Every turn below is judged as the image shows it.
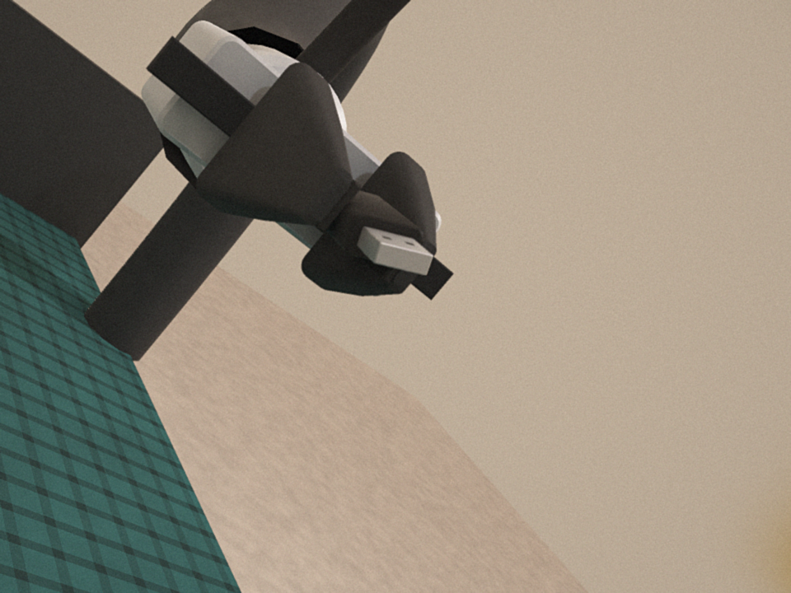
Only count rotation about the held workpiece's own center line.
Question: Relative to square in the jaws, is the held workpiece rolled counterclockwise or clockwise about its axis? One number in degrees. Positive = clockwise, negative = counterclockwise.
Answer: -23
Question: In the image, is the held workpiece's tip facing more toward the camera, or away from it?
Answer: Toward
